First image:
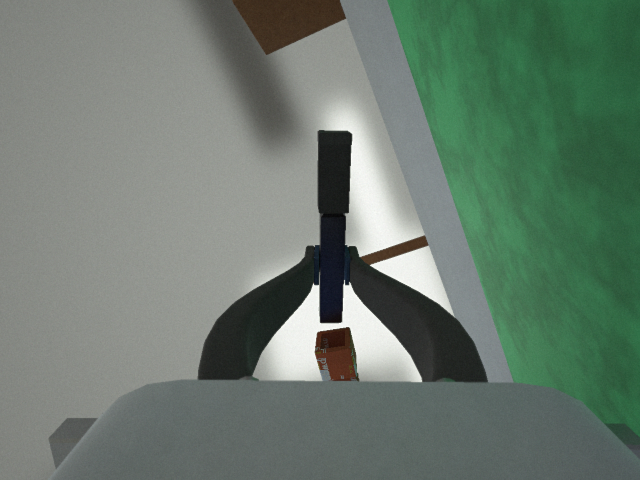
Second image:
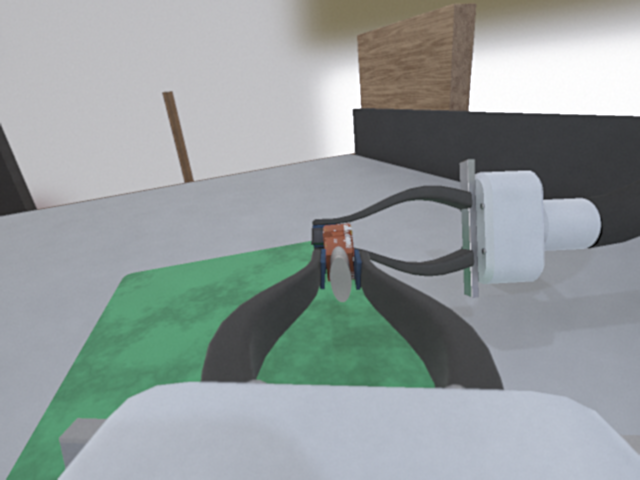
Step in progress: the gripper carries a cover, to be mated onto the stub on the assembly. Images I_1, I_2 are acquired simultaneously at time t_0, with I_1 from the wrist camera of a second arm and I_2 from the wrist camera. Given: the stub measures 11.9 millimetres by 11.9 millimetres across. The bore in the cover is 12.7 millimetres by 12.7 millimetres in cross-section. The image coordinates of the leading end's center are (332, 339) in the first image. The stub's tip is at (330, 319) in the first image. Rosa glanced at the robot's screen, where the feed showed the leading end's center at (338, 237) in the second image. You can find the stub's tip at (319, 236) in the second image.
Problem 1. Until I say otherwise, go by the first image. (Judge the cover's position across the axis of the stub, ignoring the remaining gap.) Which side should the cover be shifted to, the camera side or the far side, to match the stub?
The far side, 12.7 mm.

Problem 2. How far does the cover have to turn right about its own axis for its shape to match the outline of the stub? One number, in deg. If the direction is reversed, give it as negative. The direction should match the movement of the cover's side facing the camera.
6.4

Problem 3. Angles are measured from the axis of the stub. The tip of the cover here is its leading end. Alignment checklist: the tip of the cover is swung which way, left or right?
left

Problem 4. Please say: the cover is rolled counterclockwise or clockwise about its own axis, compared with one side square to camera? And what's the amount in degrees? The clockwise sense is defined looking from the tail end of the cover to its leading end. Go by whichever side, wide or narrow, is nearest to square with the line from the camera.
Counterclockwise, 10.5°

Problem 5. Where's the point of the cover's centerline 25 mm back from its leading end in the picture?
(342, 377)

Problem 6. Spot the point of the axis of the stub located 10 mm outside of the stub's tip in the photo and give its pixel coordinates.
(329, 334)

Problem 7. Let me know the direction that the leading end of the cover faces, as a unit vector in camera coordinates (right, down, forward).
[-0.22, -0.91, -0.35]

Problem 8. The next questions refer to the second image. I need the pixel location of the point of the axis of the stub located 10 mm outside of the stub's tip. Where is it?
(318, 236)

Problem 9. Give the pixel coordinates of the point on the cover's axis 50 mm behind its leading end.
(339, 260)

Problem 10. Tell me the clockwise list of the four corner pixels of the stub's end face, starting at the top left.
(313, 230), (325, 230), (325, 242), (313, 242)

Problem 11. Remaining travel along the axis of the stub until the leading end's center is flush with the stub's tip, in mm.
3.7 mm

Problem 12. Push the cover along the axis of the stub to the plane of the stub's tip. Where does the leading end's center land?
(338, 237)

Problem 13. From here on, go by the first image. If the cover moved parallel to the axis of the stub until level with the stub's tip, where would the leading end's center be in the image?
(332, 333)

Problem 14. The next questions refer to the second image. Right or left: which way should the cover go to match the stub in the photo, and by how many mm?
Left, 12.8 mm

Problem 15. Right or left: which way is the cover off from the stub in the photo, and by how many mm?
Right, 12.8 mm

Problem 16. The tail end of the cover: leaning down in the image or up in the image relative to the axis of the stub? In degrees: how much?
Down, 13.3°
